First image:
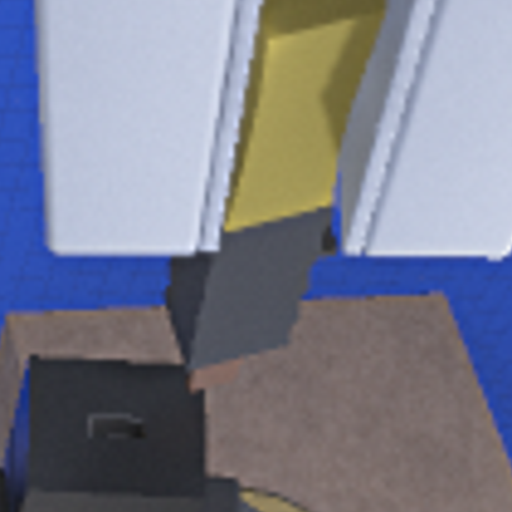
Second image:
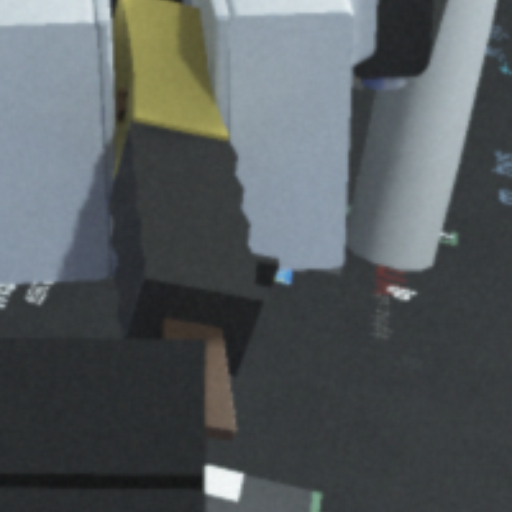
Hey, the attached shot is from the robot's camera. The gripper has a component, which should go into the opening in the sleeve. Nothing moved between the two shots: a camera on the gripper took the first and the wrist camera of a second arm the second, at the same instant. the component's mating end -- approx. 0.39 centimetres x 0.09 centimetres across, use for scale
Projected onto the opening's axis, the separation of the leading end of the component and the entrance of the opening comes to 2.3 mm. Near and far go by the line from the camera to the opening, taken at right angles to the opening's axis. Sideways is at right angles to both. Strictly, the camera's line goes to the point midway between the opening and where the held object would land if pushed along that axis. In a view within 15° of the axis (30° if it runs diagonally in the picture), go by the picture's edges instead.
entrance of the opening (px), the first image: (117, 426)
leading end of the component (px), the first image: (210, 381)
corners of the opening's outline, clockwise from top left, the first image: (89, 416), (145, 419), (145, 437), (89, 434)
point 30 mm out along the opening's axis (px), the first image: (192, 236)
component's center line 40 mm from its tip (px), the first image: (289, 72)
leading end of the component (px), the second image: (204, 431)
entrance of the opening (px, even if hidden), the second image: (83, 415)
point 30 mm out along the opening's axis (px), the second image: (109, 136)
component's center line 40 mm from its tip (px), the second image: (160, 93)
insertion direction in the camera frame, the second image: [-0.01, 0.73, -0.68]
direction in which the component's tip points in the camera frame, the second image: [0.08, 0.72, -0.69]
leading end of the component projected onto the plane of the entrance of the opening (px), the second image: (204, 456)
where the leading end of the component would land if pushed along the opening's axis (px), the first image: (204, 393)

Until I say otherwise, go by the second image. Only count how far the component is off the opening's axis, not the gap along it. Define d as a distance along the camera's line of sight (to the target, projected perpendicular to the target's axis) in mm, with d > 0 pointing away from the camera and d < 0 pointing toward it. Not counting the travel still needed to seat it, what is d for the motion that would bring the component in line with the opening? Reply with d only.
-2.7

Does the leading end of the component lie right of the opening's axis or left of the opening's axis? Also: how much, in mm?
right, 7.2 mm

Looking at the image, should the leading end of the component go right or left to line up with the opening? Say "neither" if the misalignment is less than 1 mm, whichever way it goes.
left

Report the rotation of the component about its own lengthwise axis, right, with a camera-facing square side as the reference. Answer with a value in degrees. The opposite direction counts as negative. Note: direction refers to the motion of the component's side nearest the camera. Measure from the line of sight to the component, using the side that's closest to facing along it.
21.7

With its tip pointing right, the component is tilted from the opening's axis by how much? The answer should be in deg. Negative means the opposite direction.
5.5

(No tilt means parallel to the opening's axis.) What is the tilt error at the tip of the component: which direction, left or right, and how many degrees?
Right, 5.5°

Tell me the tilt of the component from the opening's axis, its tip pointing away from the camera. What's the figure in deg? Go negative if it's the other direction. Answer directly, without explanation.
-1.2

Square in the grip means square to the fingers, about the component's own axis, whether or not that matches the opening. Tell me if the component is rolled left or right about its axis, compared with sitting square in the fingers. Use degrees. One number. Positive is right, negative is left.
16.1

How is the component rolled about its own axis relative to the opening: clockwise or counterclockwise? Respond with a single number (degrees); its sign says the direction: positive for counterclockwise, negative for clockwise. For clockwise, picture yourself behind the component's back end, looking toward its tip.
16.1

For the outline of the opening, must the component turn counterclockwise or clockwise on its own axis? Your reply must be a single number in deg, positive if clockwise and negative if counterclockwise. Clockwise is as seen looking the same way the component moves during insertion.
16.1

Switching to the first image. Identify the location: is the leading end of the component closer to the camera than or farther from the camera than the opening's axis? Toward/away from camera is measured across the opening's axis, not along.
farther
